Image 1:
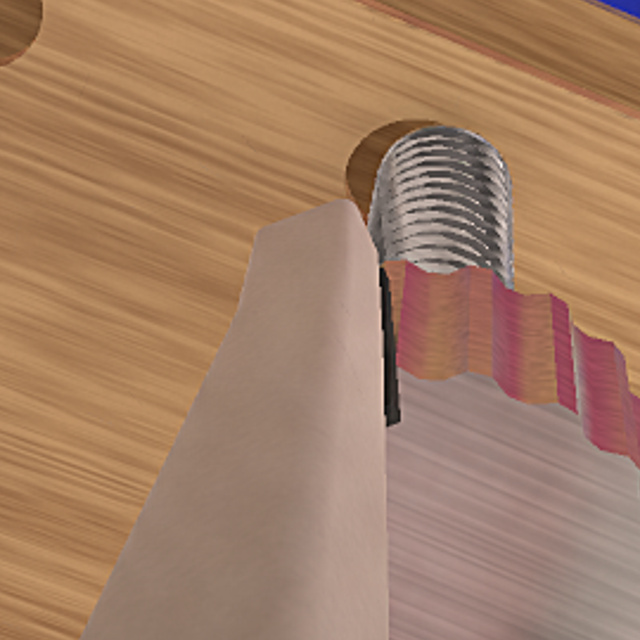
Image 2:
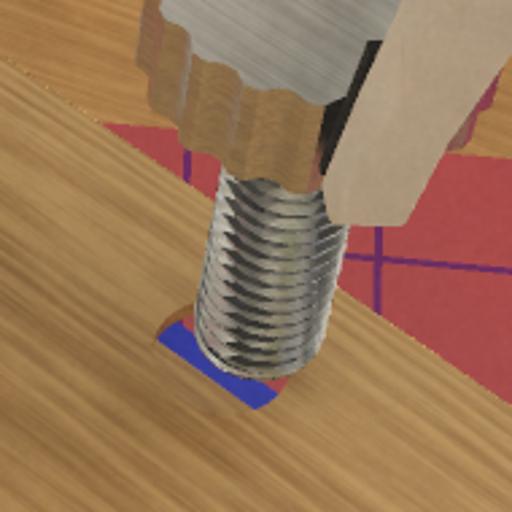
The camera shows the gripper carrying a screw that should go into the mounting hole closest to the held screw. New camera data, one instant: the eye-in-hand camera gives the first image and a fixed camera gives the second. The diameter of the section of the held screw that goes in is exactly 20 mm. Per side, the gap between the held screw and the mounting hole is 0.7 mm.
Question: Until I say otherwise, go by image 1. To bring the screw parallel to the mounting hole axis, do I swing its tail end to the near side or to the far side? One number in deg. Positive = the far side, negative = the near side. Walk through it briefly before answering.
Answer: If it were straight, the screw would be seen about 29° from end-on
It's seen about 28° from end-on
Its tail end leans 29 - 28 = 1° to the near side, so its tip points to the far side
Answer: 1
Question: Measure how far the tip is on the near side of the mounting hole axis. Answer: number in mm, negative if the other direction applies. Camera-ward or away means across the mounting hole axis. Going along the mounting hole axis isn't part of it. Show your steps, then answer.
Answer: Image 1: tip at [443, 182], mounting hole at [415, 182]
Image 2: tip at [257, 332], mounting hole at [221, 356]
Let g be the gap along the axis, d the offset away from image 1's camera, and s the offset to the right in image 1
s ≈ 4.1 mm
In image 1 it looks -0.1 mm out along the axis: 0.49 g + 0.87 d - 0.02 s = -0.1
In image 2 it looks 4.9 mm out along the axis: 0.58 g - 0.81 d = 4.9
Solving: g = 4.7 mm, d = -2.7 mm
Answer: 2.7
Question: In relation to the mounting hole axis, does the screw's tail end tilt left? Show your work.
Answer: Tip at [443, 182]
50 mm back along its center line: [429, 390]
If it were straight, that would be at [450, 398]
The difference has a component of 20.8 px left
At about 8.89 px/mm, that's 20.8 / 8.89 = 2.3 mm
Its tail end leans asin(2.3 / 50) = 3° that way, so its tip points right
Answer: Yes
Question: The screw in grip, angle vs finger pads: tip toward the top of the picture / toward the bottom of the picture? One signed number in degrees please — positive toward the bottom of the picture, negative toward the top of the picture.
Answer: -1
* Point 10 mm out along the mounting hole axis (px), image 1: [415, 216]
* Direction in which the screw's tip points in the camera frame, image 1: [0.11, -0.41, 0.91]
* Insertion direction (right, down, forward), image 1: [0.06, -0.43, 0.90]
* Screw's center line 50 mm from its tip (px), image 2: [303, 114]
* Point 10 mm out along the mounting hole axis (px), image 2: [232, 319]
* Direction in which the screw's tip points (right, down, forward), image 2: [0.07, 0.51, 0.86]
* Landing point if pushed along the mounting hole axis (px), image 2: [251, 349]
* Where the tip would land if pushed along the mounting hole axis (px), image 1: [443, 166]
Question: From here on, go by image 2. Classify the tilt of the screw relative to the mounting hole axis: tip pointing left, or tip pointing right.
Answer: Right
